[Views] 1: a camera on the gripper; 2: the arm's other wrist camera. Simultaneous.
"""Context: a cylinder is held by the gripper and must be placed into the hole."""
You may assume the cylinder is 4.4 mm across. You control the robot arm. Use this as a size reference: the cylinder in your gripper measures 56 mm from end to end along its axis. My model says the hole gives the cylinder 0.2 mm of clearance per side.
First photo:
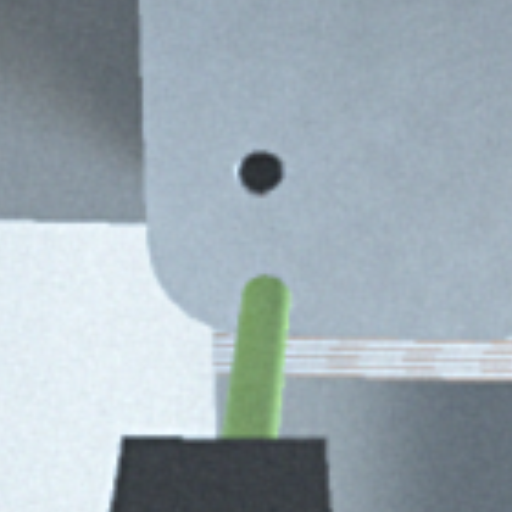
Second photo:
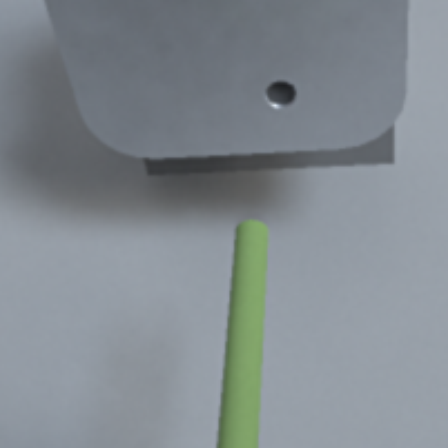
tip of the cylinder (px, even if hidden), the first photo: (266, 294)
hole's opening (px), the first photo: (260, 173)
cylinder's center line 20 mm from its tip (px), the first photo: (251, 417)
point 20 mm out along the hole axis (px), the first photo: (254, 263)
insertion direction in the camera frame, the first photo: [0.00, -0.53, 0.84]
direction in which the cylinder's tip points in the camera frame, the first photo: [0.03, -0.53, 0.84]
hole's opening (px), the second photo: (281, 94)
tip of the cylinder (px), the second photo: (252, 228)
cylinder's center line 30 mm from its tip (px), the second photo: (237, 440)
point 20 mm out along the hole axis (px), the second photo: (277, 178)
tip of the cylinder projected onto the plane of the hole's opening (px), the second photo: (262, 88)
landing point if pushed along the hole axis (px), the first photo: (274, 149)

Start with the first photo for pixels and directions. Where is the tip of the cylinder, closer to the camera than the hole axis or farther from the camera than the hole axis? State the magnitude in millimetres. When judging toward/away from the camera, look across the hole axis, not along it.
closer, 2.8 mm

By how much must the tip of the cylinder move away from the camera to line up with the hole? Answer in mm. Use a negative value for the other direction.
2.8

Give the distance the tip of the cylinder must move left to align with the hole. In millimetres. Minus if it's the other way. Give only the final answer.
1.3

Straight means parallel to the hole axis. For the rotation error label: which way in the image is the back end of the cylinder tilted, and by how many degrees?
Left, 2°

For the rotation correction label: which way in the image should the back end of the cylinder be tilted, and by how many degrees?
Right, 2°

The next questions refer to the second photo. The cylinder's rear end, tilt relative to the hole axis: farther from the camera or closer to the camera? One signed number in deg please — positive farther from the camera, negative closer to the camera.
2

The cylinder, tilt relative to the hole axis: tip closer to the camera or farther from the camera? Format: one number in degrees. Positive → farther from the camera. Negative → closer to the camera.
-2
